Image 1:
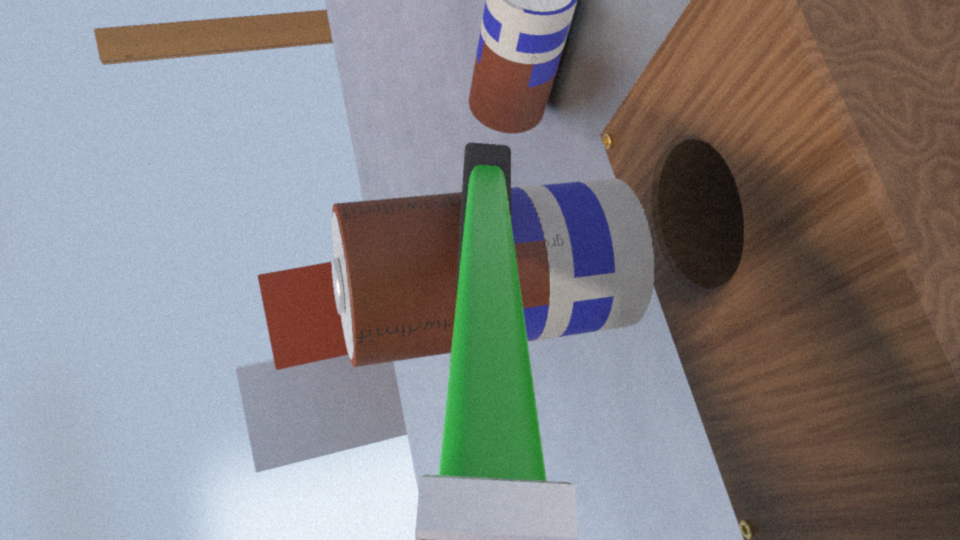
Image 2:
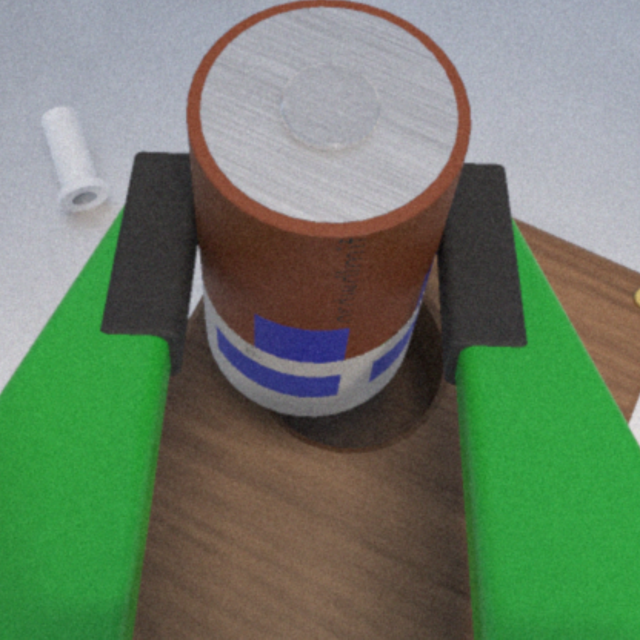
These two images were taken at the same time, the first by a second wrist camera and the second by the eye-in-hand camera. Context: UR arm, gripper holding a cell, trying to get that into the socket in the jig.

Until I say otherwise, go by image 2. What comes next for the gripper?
Tilt the cell's back end 4 degrees to the near side, pivoting on its leading end. Move the cell 7.3 mm right. Then push it straight in.
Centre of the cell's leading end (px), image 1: (619, 252)
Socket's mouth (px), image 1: (693, 215)
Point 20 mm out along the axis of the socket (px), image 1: (612, 230)
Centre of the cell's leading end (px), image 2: (308, 319)
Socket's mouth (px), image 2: (350, 352)
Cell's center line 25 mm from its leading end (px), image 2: (315, 250)
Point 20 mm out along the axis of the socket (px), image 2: (354, 313)
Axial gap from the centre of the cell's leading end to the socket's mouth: 16.7 mm
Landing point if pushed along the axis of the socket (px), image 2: (308, 351)
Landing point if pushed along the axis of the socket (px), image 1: (684, 239)
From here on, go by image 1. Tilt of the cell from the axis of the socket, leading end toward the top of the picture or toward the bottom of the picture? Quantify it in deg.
4 degrees down
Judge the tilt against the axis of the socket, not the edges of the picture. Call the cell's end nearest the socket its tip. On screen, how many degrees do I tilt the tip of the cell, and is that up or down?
4°, up
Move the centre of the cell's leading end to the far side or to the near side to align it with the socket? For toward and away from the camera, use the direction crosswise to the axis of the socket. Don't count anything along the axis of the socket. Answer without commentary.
Near side
